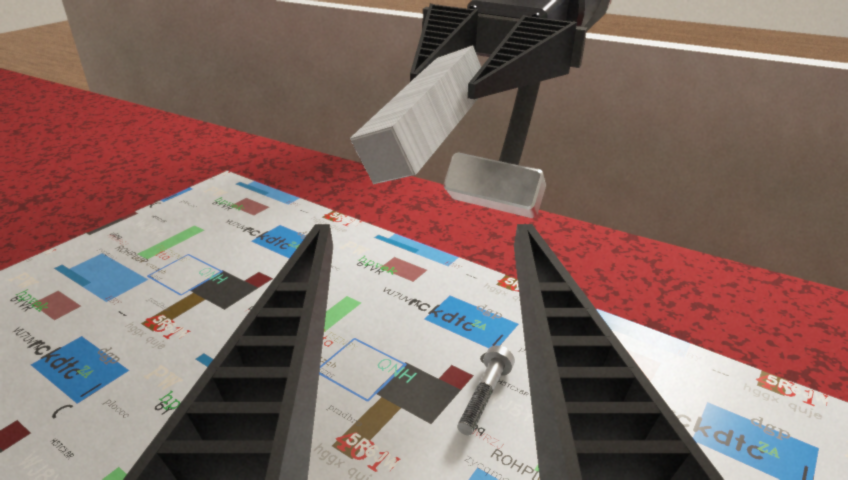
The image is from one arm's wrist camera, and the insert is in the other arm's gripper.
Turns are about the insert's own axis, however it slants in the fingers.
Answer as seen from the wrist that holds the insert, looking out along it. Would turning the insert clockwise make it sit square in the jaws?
no
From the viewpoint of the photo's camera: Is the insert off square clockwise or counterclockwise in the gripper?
counterclockwise
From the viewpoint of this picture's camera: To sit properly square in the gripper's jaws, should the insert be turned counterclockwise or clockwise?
clockwise
